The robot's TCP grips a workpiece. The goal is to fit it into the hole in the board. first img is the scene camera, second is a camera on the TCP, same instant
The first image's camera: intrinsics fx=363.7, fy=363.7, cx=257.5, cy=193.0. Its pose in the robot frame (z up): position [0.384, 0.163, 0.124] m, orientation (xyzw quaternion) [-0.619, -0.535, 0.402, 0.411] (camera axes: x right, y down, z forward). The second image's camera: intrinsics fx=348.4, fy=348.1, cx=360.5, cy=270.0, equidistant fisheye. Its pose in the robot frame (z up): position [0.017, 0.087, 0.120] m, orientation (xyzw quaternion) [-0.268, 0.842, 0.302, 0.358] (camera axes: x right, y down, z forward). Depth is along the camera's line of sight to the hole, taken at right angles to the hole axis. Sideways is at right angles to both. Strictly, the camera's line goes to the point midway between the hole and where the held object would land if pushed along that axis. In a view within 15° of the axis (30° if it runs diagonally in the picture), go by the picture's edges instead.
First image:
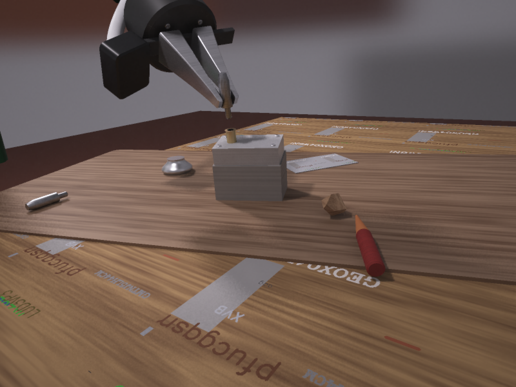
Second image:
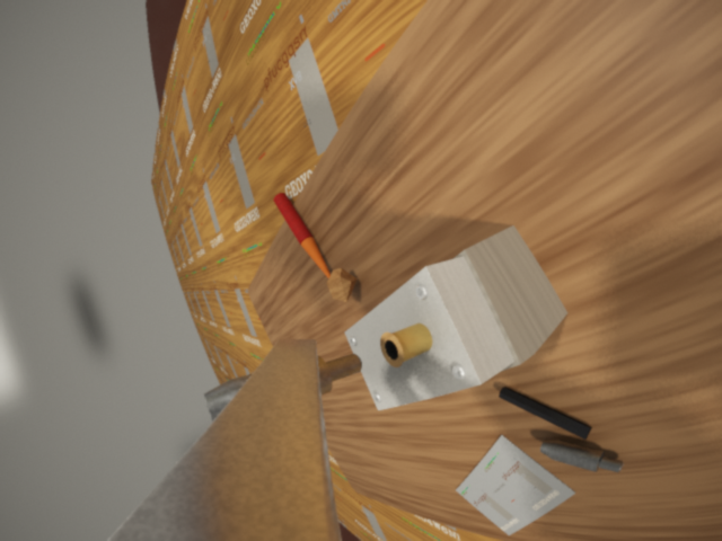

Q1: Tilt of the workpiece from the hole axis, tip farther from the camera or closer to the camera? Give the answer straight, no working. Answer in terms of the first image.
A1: Farther
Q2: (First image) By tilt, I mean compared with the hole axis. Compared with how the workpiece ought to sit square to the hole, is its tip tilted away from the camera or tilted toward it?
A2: Away from the camera
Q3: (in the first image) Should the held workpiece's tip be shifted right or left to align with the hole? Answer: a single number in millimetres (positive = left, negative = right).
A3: 0.1
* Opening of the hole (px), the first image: (230, 129)
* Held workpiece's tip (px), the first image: (229, 118)
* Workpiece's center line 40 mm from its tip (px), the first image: (222, 74)
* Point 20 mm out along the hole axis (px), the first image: (227, 108)
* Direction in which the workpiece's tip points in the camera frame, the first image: [0.10, 0.86, 0.49]
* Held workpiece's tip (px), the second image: (358, 362)
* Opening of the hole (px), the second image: (391, 349)
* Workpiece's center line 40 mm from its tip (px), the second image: (212, 406)
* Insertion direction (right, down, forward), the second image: [0.83, -0.20, 0.53]
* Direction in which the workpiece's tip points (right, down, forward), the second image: [0.84, -0.16, 0.53]
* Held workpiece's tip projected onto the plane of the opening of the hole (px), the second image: (390, 349)
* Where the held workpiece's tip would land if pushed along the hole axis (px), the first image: (230, 129)
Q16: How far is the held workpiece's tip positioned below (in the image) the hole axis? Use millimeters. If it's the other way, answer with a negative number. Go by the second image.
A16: -0.3
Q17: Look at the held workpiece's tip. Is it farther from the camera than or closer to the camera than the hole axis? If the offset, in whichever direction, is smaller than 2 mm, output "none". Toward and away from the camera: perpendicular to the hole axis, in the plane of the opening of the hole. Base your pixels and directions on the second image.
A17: none
